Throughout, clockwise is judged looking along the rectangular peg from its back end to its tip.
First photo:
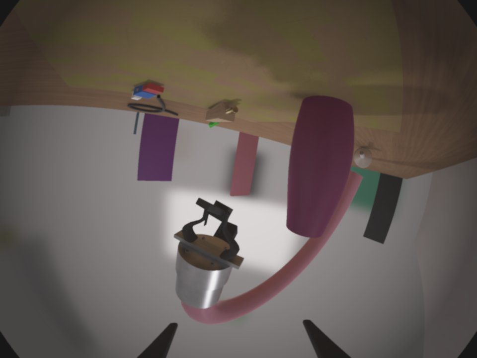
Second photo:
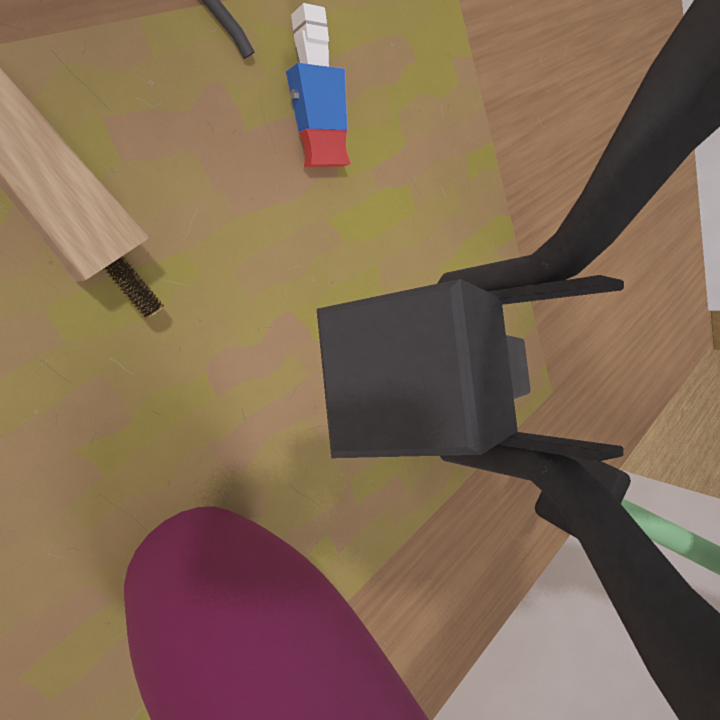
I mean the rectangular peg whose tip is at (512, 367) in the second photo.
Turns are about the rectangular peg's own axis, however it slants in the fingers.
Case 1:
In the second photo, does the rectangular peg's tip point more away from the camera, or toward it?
away
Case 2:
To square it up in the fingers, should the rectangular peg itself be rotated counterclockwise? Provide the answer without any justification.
no
